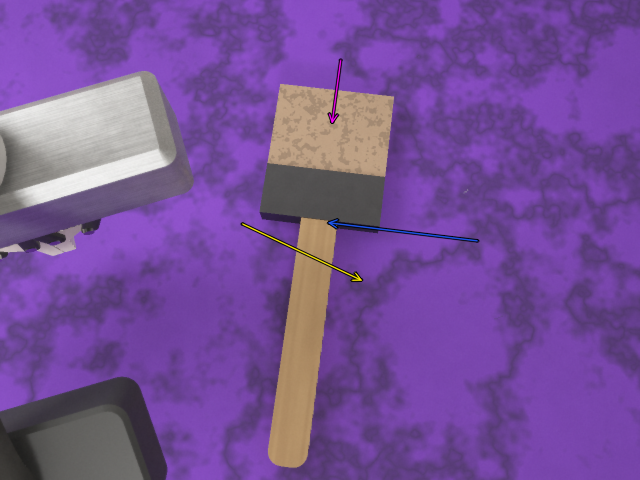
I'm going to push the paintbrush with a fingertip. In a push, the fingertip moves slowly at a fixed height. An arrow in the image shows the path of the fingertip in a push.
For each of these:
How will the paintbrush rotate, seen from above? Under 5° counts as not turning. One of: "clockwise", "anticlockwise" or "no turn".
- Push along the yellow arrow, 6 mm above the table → anticlockwise
